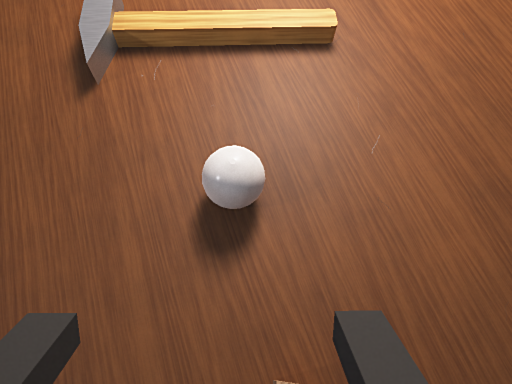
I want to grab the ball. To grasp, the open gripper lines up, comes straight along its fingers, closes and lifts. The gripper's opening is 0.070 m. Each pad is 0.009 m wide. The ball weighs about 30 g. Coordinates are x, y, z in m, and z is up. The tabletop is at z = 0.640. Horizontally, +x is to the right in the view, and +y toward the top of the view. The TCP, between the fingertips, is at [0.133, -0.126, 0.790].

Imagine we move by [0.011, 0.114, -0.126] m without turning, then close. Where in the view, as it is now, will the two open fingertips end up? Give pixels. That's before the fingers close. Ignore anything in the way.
[199, 176] and [296, 177]

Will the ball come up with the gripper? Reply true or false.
true
